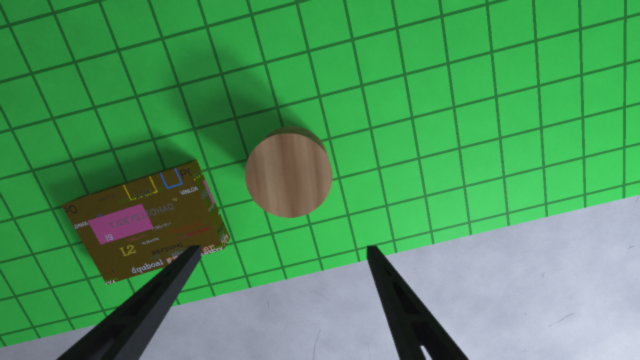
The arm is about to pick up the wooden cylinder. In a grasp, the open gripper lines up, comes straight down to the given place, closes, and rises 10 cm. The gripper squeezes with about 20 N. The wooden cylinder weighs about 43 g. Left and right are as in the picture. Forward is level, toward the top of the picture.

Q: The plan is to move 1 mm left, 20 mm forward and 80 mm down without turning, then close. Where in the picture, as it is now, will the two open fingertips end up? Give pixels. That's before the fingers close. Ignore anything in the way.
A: (236, 164) and (345, 165)

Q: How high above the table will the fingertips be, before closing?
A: 7 mm

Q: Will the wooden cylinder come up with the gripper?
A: Yes

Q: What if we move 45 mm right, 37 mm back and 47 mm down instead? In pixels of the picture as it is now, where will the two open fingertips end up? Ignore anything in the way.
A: (307, 268) and (423, 268)

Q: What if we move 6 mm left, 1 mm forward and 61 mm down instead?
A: (223, 201) and (339, 202)

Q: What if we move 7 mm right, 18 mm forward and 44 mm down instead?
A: (236, 182) and (365, 183)

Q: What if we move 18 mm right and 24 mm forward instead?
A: (240, 197) and (412, 198)

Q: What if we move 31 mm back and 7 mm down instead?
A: (212, 304) and (361, 303)

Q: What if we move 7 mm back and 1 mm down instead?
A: (203, 264) and (365, 264)
